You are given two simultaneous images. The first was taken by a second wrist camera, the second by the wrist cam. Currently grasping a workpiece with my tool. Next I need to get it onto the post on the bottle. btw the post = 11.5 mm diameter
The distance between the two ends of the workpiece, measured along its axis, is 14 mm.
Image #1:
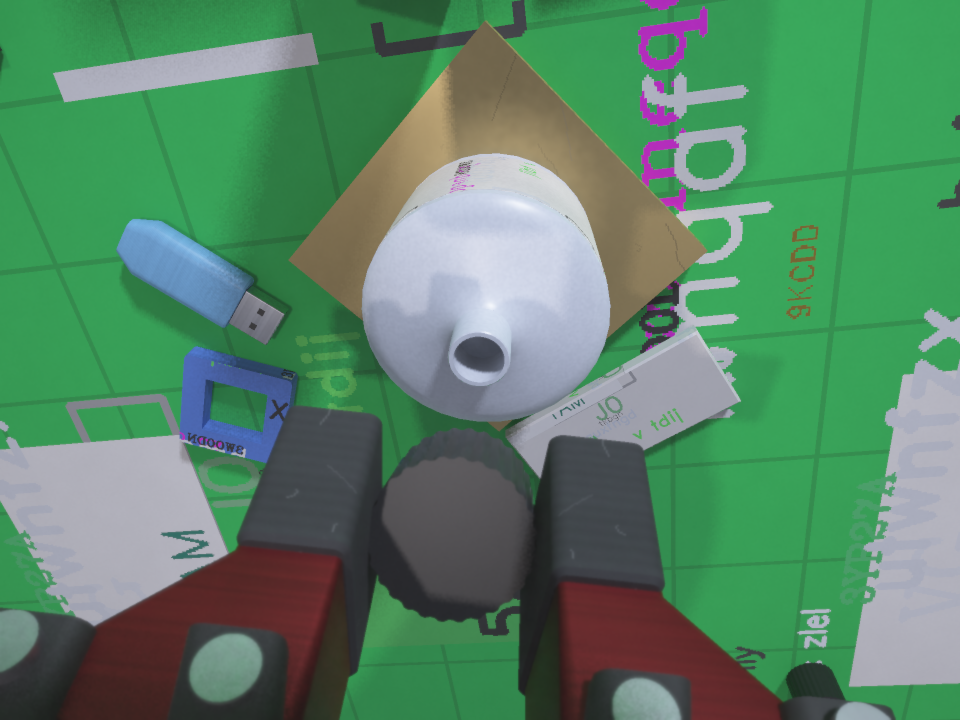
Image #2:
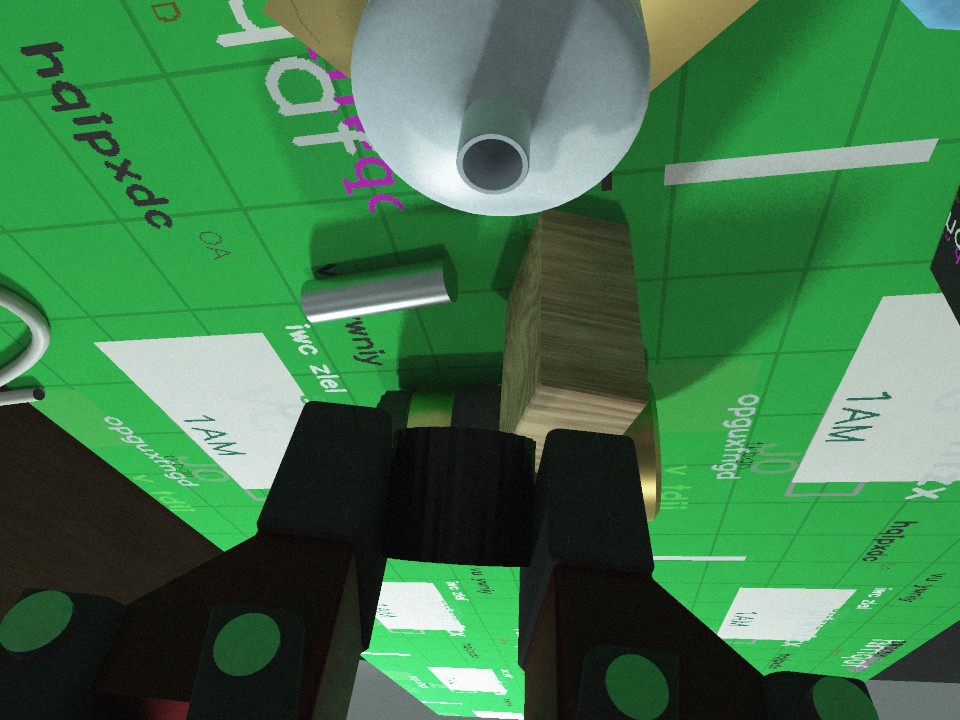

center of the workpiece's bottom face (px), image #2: (464, 438)
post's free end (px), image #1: (478, 359)
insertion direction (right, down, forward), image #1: [0.06, -0.47, 0.88]
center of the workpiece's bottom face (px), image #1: (461, 497)

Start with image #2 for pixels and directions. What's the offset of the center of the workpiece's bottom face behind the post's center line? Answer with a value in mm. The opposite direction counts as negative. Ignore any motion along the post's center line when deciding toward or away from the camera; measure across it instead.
5.5

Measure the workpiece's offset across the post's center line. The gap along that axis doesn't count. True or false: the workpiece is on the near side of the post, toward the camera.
False
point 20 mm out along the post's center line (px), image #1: (470, 419)
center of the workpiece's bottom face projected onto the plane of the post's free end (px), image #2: (488, 194)

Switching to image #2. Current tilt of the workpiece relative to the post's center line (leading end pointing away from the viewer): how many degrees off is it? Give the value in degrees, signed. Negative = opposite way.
-22

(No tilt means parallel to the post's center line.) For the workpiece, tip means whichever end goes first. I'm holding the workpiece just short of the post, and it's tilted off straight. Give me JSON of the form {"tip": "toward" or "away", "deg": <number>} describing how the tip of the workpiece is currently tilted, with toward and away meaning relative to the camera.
{"tip": "toward", "deg": 22}

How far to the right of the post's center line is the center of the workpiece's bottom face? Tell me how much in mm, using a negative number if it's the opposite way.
-0.3
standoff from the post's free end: 45.6 mm
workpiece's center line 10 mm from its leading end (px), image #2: (458, 526)
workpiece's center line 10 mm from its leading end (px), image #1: (454, 527)
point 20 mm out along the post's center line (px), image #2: (484, 254)
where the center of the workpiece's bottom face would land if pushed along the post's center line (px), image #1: (483, 332)
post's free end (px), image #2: (492, 165)

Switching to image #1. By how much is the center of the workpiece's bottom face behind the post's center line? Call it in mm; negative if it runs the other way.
-5.5
